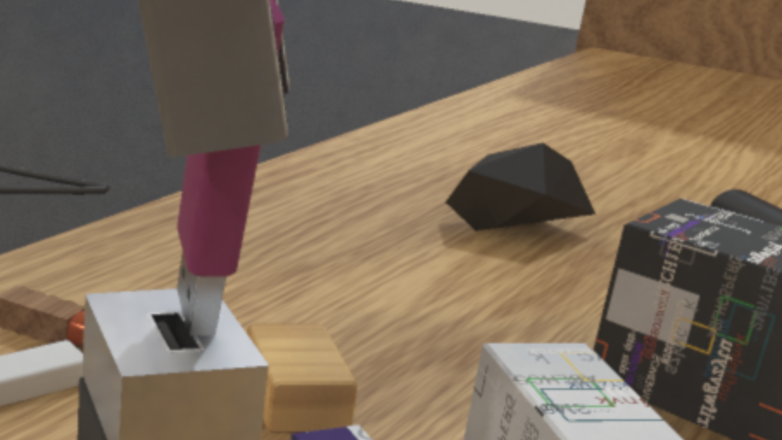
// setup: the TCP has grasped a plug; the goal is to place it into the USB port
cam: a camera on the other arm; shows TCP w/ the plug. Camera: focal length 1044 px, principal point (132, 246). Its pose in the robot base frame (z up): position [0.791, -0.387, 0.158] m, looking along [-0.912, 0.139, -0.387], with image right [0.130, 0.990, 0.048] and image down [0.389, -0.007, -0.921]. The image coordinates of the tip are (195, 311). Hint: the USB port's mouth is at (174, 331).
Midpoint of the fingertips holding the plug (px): (234, 114)
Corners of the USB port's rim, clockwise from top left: (150, 314), (178, 312), (200, 348), (170, 350)
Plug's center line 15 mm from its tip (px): (208, 234)
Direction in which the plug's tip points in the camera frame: [-0.09, 0.81, 0.58]
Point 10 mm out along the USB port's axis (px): (178, 272)
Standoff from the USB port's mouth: 1 mm
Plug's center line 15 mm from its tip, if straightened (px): (202, 223)
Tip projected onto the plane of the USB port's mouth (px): (194, 320)
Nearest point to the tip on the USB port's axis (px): (175, 322)

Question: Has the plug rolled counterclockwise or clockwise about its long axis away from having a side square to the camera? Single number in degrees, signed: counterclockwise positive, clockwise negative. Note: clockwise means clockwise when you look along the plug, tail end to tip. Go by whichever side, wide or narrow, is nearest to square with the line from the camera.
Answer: 15

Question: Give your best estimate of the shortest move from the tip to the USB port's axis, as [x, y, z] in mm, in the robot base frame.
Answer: [3.6, -3.9, 0.0]

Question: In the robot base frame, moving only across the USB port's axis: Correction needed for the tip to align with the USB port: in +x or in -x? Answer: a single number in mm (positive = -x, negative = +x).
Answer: -4

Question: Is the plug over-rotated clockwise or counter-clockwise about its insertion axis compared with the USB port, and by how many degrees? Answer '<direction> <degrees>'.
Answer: clockwise 6

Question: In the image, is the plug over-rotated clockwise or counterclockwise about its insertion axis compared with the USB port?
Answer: clockwise

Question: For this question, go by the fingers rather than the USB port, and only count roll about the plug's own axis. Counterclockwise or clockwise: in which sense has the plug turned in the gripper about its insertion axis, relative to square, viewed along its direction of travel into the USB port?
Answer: Counterclockwise

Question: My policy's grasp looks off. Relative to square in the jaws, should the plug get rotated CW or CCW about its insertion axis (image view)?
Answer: CW

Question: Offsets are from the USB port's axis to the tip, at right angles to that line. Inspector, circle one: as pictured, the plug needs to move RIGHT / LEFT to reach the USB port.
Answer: Left

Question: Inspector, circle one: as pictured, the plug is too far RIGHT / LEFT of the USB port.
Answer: Right

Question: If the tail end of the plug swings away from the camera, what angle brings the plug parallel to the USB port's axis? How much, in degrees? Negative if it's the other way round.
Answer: 13

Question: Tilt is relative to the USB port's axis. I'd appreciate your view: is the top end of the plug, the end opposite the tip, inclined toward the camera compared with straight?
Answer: Yes

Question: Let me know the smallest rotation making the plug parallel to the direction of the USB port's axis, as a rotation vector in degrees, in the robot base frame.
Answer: [1, -13, 0]

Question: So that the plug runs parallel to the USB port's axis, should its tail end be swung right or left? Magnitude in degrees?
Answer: 4° left

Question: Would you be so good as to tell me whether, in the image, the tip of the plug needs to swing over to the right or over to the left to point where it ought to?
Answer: It needs to swing 4° over to the right.

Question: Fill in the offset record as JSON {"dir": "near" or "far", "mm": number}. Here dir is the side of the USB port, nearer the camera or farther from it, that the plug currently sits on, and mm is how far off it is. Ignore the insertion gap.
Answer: {"dir": "far", "mm": 4}
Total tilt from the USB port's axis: 13°
